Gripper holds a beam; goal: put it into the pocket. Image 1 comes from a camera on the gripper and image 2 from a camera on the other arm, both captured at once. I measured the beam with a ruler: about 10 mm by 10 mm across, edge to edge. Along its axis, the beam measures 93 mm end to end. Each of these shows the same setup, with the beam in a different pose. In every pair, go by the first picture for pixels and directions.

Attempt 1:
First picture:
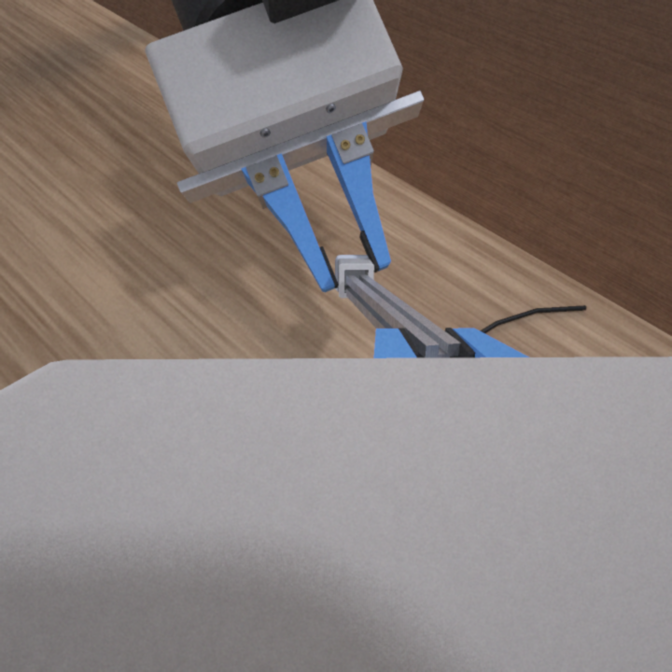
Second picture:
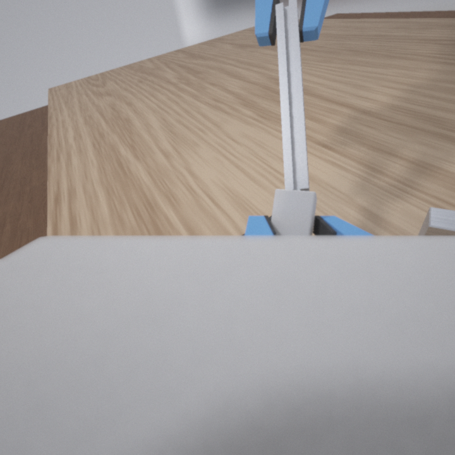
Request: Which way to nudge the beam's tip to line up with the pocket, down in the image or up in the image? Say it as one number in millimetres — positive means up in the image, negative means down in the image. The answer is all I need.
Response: 2

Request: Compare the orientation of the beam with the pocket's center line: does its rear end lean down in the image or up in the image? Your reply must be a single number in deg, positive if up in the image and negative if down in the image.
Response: -1.9

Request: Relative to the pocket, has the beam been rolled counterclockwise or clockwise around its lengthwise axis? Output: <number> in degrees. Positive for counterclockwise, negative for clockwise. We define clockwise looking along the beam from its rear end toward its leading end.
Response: 0.0

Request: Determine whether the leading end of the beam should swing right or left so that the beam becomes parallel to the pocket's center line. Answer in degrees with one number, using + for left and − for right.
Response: -10.9

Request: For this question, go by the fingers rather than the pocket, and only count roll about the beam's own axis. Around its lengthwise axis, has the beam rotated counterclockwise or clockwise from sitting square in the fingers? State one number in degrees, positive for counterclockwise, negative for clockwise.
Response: -0.2

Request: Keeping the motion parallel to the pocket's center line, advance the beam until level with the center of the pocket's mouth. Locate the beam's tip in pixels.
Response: (356, 285)

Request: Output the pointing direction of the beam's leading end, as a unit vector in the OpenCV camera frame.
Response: [-0.20, -0.34, 0.92]

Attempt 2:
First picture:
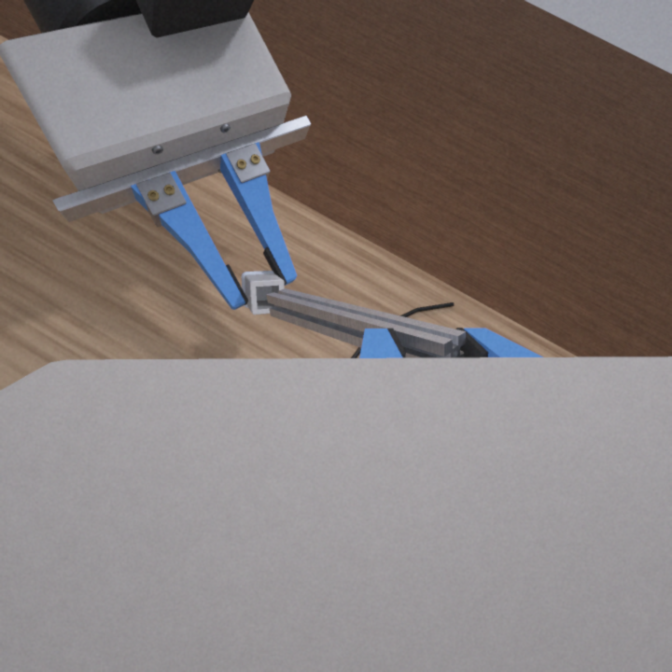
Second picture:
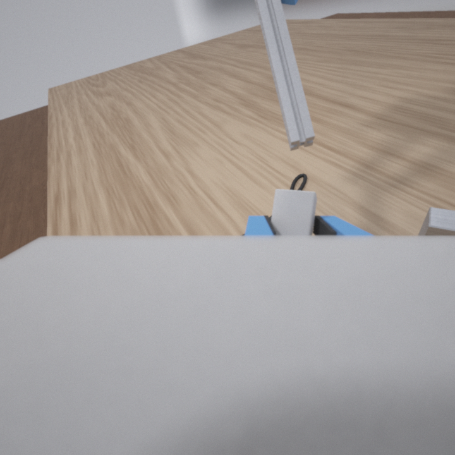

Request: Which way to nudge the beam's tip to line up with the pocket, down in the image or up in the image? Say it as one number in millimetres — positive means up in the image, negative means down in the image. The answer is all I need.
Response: -2

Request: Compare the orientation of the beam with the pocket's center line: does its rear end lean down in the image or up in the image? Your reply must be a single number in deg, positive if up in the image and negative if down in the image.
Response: 0.8

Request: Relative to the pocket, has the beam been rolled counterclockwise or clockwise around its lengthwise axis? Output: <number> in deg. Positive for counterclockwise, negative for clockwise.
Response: 8.8

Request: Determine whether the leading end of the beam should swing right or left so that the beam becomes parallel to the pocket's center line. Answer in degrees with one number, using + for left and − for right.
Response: -20.2

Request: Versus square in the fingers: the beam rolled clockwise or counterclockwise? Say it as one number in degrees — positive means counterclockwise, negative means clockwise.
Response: 9.4

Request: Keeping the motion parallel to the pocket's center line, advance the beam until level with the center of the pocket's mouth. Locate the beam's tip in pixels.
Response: (268, 293)

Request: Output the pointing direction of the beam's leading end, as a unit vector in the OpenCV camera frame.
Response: [-0.64, -0.22, 0.74]

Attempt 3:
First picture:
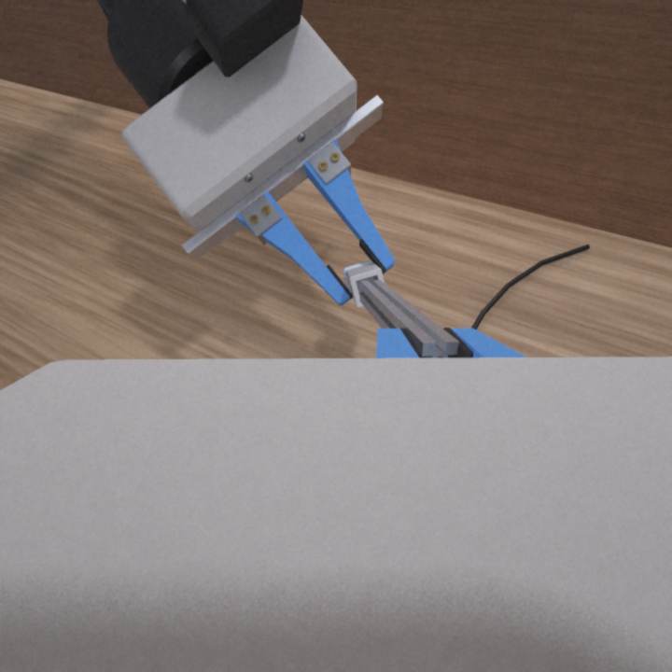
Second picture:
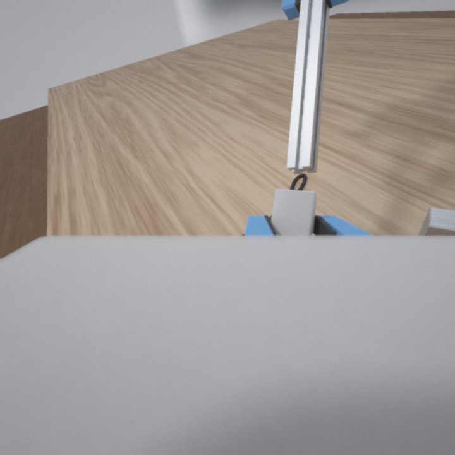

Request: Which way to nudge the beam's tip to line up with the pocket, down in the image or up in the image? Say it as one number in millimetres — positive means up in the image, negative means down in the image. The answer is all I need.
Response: -1

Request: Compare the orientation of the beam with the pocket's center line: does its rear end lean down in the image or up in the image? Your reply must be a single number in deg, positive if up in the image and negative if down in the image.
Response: 0.0

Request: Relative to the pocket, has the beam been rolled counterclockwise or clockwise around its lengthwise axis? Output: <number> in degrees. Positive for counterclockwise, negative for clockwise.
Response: -15.7

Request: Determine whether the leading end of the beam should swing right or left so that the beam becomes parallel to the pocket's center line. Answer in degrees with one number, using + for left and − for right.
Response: -3.2

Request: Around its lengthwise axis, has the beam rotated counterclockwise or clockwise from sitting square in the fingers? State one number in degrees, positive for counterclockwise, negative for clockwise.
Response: 0.0

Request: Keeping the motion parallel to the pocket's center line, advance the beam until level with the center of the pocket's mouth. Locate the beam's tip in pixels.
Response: (366, 286)

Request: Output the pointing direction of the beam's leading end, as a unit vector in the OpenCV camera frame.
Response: [-0.12, -0.31, 0.94]

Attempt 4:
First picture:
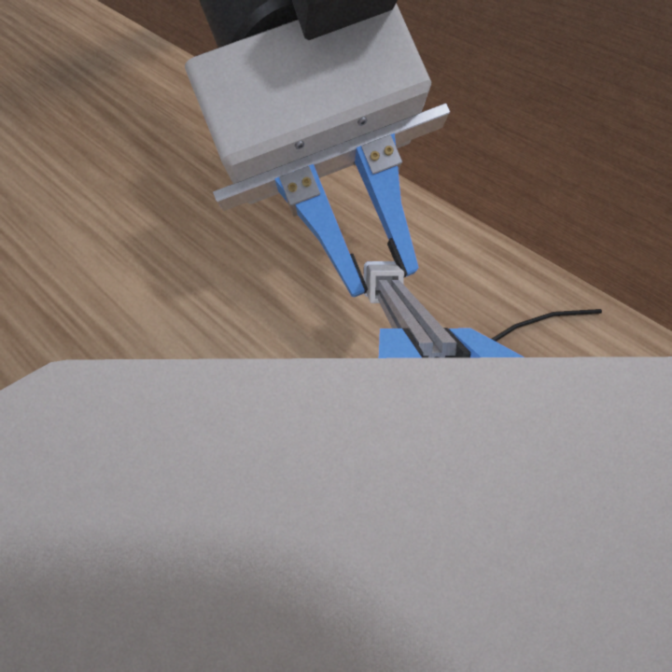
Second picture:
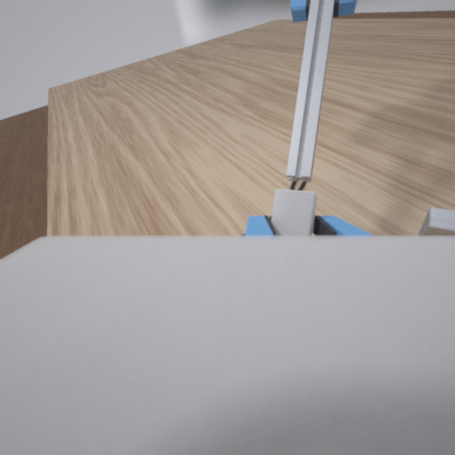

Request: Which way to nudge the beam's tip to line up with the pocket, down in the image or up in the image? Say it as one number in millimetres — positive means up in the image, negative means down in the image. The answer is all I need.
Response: 0

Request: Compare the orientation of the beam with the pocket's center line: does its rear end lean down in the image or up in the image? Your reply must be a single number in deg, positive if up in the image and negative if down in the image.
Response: 0.0

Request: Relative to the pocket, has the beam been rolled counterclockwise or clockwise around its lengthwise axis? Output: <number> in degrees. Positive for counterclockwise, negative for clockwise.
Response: 0.0

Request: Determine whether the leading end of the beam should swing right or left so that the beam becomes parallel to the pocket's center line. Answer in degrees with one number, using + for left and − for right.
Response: 0.0

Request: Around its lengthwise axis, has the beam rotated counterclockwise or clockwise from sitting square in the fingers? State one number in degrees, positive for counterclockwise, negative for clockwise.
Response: 0.0

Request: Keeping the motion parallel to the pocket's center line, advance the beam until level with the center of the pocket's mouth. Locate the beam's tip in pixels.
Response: (386, 287)

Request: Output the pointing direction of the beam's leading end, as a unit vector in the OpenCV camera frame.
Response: [-0.01, -0.31, 0.95]
